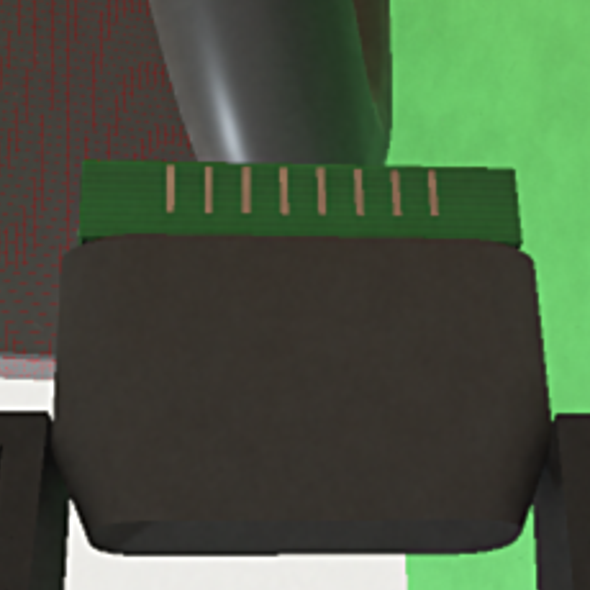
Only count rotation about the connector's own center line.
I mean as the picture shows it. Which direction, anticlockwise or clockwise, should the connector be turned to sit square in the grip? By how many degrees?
Anticlockwise, 6 degrees

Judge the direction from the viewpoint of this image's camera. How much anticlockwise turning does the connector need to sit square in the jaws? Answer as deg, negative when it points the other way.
6

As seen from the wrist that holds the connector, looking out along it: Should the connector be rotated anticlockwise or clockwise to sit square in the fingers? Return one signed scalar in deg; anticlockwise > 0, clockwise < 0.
6
